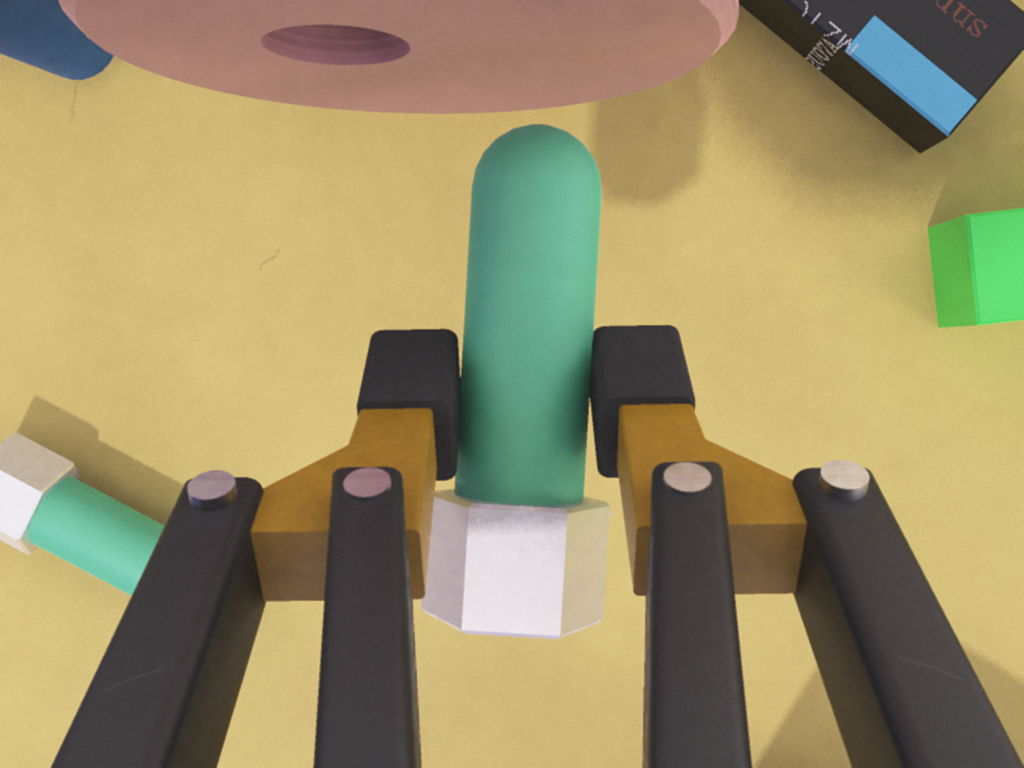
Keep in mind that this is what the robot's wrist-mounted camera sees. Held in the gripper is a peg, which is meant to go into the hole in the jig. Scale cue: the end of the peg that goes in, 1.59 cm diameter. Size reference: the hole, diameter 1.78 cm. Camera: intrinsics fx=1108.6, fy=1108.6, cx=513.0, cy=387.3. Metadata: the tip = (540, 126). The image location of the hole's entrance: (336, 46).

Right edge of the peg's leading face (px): (553, 127)
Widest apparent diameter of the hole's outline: 150 px
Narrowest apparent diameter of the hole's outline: 40 px
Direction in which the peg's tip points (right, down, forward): [0.06, -1.00, -0.02]
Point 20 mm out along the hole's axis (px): (336, 213)
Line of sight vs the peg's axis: 78°
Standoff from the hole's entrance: 9.3 mm
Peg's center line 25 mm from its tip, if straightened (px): (538, 333)
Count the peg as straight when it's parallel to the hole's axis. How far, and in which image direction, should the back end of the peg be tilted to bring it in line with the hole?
3° to the right
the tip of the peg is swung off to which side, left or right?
right
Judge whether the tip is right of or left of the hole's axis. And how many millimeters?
Right, 24.6 mm
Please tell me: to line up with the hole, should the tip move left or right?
Left
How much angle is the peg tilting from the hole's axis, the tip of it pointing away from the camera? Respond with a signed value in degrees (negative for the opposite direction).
1
